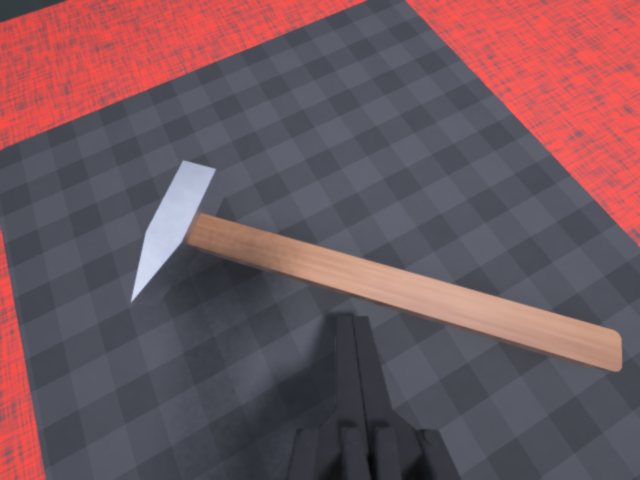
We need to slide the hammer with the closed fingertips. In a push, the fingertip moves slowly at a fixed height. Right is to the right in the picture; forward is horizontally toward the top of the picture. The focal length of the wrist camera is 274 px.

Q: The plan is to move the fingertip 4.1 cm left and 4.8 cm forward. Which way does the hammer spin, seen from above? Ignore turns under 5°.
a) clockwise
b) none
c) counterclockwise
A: c

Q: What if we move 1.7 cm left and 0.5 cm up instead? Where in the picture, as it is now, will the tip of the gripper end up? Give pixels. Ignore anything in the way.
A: (319, 329)

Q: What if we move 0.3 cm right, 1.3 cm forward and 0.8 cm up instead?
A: (358, 303)

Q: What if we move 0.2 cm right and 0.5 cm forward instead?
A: (355, 319)

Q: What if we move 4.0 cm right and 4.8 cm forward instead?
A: (417, 244)
